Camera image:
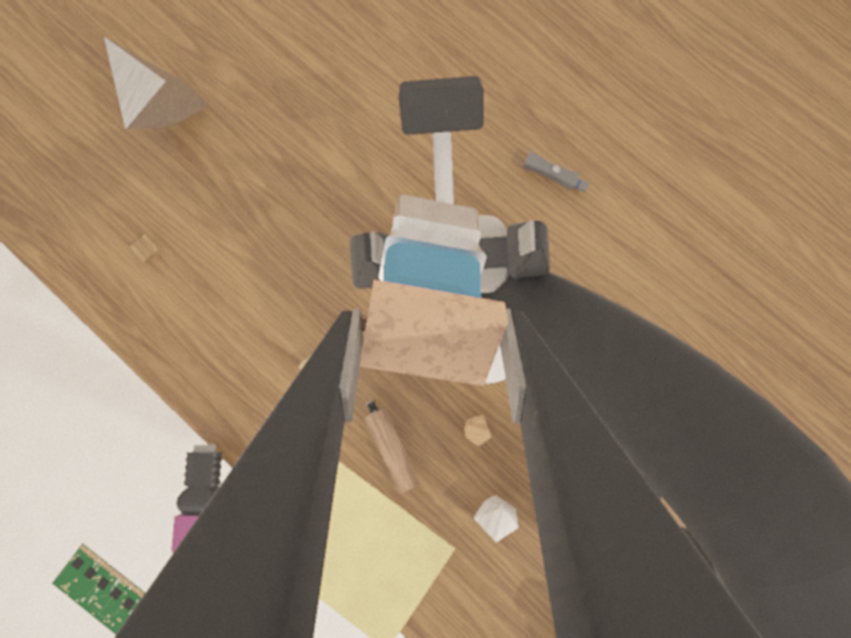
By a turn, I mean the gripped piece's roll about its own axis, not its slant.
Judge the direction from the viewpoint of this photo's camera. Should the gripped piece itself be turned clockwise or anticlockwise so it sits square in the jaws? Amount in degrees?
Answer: anticlockwise, 11 degrees
